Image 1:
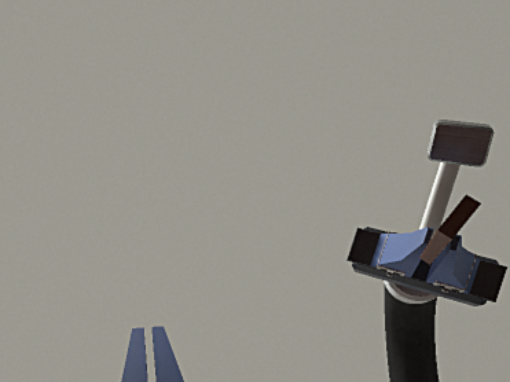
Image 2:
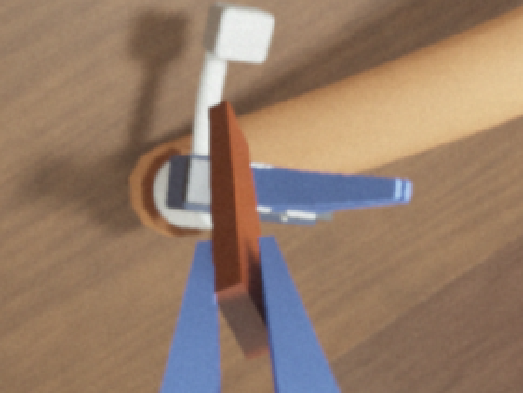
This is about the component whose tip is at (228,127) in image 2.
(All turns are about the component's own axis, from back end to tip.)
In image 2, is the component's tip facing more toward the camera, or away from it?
Away
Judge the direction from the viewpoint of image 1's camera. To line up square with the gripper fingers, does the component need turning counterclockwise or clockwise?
Counterclockwise
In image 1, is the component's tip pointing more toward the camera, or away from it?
Toward
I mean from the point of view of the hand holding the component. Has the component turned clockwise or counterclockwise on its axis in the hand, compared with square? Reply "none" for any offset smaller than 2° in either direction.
Counterclockwise
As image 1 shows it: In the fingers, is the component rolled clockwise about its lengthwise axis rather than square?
Yes
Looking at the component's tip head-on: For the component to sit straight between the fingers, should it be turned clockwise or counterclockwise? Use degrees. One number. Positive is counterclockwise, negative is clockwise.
19.4
